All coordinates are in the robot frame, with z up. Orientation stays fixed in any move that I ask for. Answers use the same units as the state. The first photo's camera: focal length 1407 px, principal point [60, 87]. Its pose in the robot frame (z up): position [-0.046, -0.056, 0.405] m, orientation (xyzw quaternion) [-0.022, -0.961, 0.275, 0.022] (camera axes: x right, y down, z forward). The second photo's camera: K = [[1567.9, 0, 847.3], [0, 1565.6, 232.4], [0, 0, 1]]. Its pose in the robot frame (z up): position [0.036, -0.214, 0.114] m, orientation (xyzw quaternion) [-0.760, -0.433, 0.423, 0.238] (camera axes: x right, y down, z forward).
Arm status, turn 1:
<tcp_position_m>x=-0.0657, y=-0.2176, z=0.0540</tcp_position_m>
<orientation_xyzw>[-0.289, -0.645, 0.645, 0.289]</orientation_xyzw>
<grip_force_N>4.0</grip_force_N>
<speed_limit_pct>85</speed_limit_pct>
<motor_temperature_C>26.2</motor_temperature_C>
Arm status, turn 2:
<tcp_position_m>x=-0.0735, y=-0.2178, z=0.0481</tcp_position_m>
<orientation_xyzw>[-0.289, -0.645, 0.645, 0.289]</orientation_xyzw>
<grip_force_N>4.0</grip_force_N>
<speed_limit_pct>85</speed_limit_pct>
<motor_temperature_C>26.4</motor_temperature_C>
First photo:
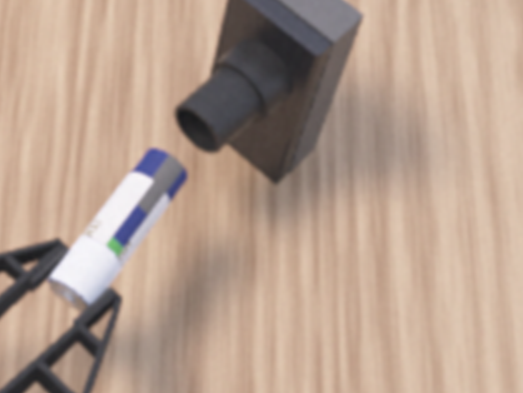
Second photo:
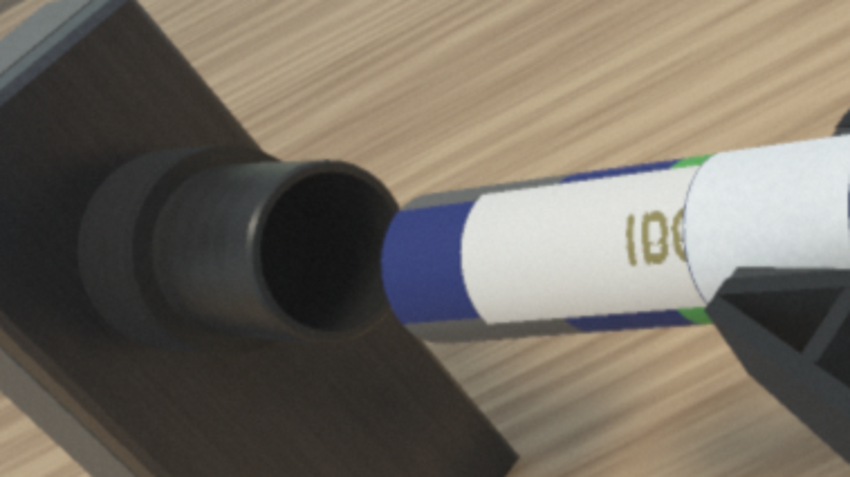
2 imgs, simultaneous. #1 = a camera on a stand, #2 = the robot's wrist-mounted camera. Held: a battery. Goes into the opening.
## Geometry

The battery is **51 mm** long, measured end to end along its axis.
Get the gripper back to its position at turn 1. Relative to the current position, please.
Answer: x=0.0078, y=0.0002, z=0.0059

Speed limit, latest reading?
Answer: 85%

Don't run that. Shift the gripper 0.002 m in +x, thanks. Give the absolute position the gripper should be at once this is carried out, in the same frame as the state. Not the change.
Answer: x=-0.0715, y=-0.2178, z=0.0481
